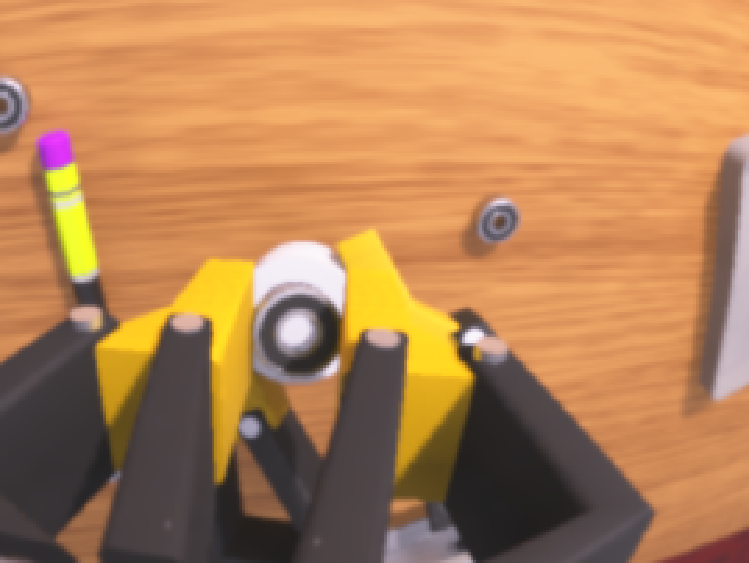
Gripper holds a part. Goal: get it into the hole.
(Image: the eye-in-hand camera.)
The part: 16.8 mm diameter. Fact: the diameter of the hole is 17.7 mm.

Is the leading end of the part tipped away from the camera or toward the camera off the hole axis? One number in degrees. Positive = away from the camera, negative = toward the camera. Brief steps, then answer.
Leading end at (294, 327)
10 mm back along its center line: (302, 338)
If it were straight, that would be at (289, 343)
The difference has a component of 8.0 px toward the camera
At about 5.54 px/mm, that's 8.0 / 5.54 = 1.4 mm
Its tail end leans asin(1.4 / 10) = 8° that way, so its leading end points away from the camera
Answer: 8
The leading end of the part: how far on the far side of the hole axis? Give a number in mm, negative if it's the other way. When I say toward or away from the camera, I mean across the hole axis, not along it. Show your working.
Leading end at (294, 327), hole at (295, 322)
Gap along the axis ≈ 14.7 mm
Pushed straight in, it lands at (299, 308)
Its miss has a component of 13.7 px toward the camera
Scale that way ≈ 4.56 px/mm
Offset = 13.7 / 4.56 = 3.0 mm
Answer: -3.0
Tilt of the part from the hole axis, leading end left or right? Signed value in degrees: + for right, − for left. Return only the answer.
-11
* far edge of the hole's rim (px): (284, 359)
